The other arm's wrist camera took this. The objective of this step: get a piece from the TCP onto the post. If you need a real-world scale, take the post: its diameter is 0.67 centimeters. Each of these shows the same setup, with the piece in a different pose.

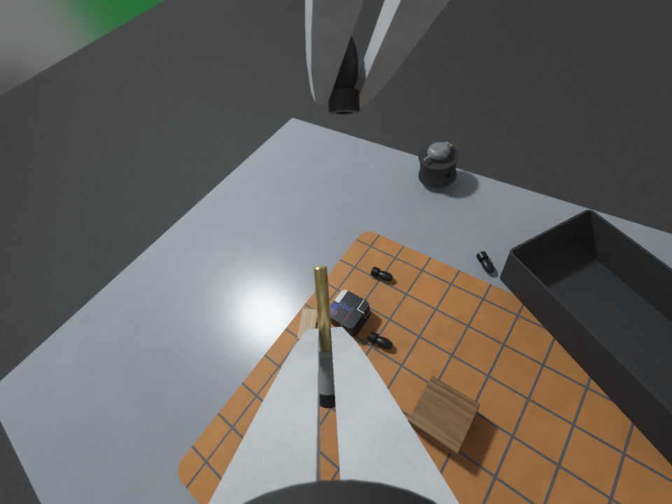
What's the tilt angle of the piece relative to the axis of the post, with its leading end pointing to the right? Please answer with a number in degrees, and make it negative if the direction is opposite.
-2
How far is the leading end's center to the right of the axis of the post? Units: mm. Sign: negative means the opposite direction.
15.4
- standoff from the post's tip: 67.3 mm

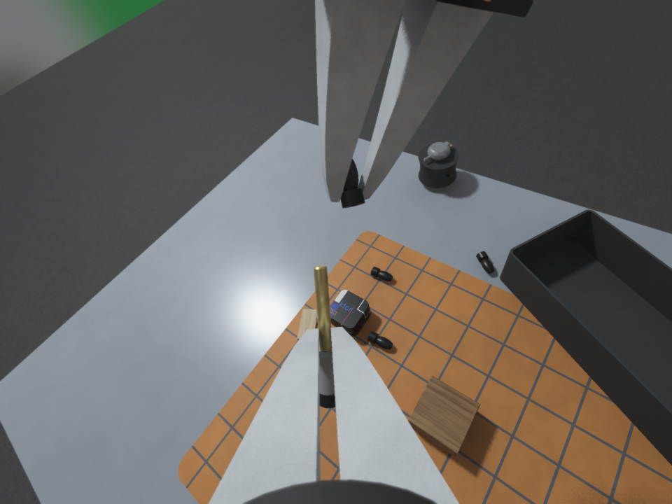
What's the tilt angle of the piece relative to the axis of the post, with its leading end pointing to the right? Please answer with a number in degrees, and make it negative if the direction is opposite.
9
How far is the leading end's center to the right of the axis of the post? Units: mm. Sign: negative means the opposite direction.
19.5
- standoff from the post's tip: 27.2 mm

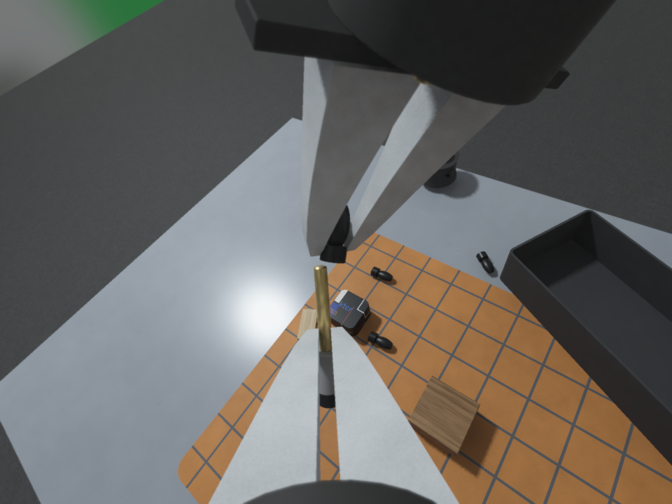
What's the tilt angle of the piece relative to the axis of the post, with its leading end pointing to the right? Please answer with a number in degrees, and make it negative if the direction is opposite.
-11
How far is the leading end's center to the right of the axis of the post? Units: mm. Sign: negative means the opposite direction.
6.2
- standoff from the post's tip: 1.4 mm

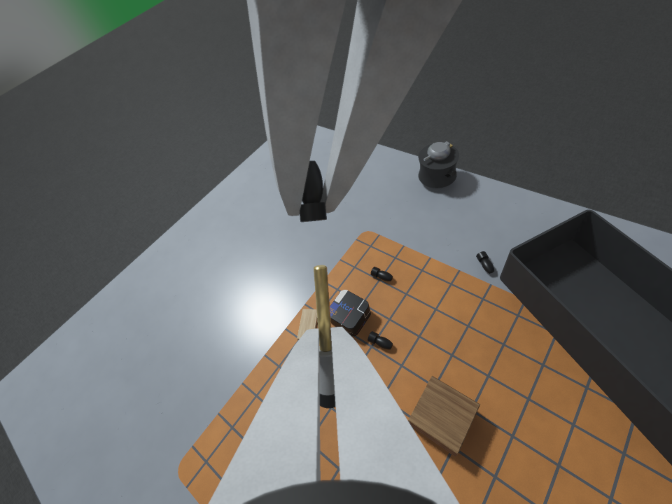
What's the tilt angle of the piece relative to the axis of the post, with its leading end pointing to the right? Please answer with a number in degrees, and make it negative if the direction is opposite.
2
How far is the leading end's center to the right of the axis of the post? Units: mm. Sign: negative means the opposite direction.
-1.5
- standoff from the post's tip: 22.0 mm
